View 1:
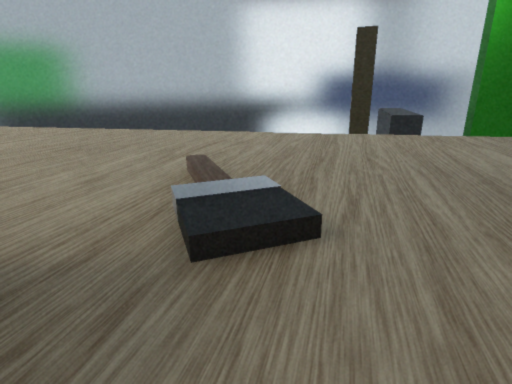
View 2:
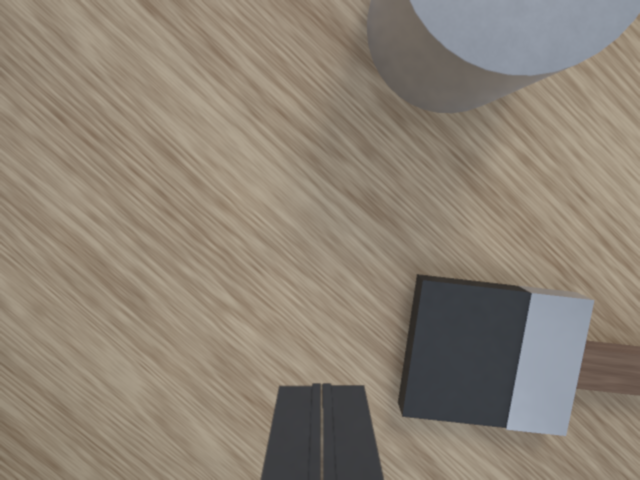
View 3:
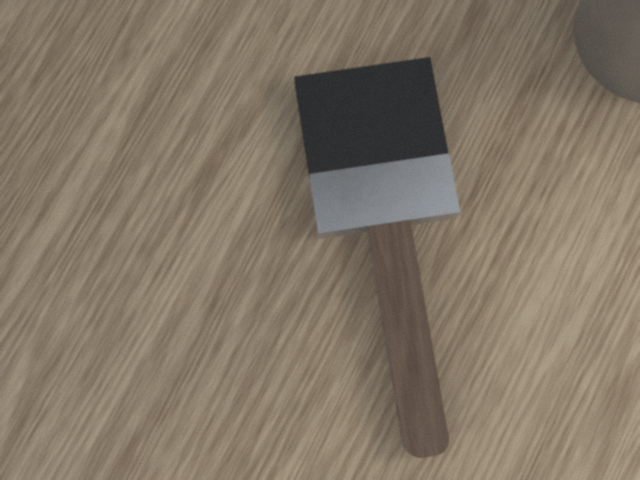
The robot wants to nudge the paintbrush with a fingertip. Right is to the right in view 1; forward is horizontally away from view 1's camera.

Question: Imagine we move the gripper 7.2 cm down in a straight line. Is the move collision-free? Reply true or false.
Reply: true
